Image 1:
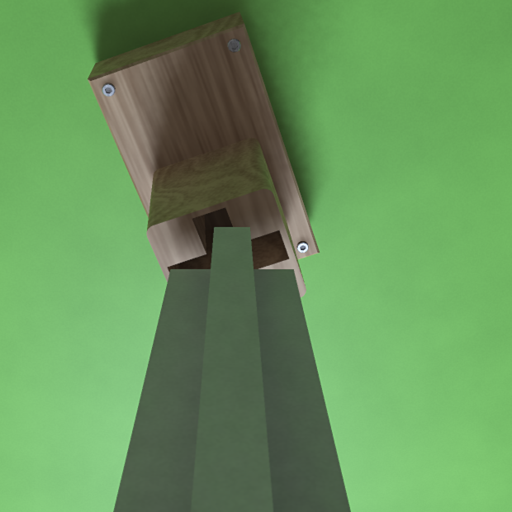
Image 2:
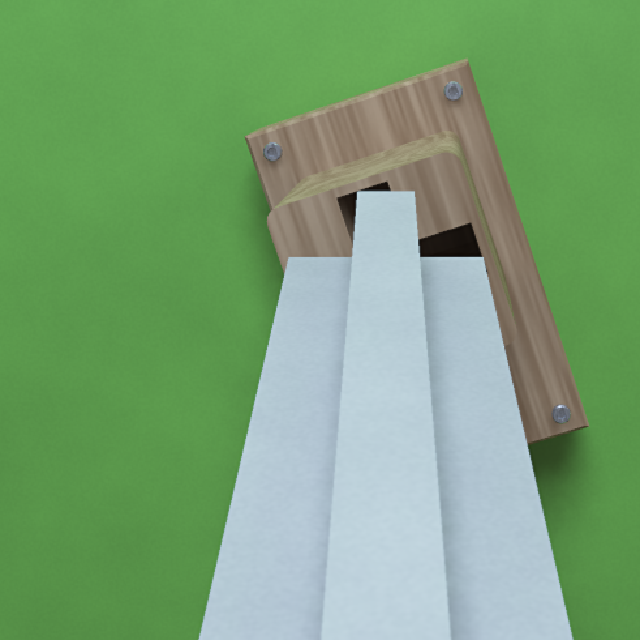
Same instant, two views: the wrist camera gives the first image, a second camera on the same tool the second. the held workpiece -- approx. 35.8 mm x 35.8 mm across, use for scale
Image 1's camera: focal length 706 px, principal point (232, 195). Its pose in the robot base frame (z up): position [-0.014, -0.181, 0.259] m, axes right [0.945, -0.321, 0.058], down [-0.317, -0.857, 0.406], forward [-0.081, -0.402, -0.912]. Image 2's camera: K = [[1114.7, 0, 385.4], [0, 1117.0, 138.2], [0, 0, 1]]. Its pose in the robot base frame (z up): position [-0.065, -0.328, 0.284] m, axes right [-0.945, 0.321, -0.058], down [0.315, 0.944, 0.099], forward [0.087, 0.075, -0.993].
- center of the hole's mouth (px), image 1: (228, 262)
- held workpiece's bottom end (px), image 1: (232, 285)
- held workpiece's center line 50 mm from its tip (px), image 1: (232, 370)
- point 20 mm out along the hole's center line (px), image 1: (232, 298)
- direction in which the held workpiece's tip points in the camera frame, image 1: [0.00, -0.26, 0.97]
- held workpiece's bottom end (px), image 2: (385, 283)
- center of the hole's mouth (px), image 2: (391, 276)
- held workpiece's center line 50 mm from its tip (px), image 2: (385, 417)
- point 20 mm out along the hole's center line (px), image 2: (385, 301)
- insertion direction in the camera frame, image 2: [0.06, -0.10, 0.99]
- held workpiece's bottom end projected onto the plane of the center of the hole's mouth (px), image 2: (389, 270)
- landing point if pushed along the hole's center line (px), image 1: (229, 266)
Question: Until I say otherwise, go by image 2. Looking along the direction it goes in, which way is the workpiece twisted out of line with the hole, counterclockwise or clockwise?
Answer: It's twisted 19° clockwise out of line.
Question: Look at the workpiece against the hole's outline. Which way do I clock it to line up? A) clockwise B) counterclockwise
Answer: B
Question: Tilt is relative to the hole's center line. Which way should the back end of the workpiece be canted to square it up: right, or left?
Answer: It should be canted left.
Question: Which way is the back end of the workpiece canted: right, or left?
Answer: It's canted right.
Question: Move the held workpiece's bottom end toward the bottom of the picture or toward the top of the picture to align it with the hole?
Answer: down
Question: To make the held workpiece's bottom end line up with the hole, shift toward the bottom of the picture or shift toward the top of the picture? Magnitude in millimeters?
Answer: down, 1.2 mm
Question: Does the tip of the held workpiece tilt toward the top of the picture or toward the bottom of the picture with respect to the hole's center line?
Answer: up
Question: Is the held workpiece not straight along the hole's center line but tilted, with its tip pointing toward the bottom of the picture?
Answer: no
